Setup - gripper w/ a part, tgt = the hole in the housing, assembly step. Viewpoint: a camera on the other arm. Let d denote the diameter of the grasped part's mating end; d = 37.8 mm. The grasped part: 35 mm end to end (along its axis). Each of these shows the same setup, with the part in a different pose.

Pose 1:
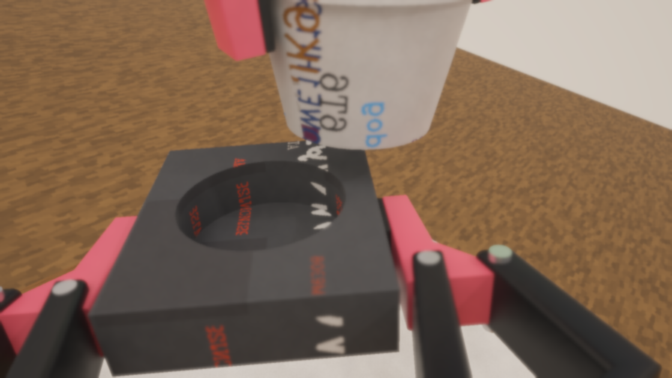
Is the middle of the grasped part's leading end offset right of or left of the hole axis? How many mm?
right, 26.7 mm

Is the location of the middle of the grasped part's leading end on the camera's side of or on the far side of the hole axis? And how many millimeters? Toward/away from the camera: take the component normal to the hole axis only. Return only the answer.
far side, 14.2 mm

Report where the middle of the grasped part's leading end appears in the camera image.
(357, 120)

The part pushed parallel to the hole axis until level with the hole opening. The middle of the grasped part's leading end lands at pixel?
(359, 164)

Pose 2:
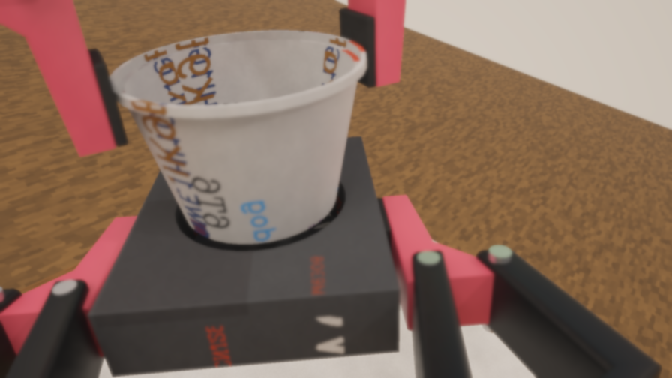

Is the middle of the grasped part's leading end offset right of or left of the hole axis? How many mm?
0.0 mm

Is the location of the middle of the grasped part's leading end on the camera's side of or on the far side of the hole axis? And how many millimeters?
0.0 mm

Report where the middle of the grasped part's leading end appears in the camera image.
(261, 199)

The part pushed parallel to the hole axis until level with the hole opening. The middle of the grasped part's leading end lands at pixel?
(261, 199)
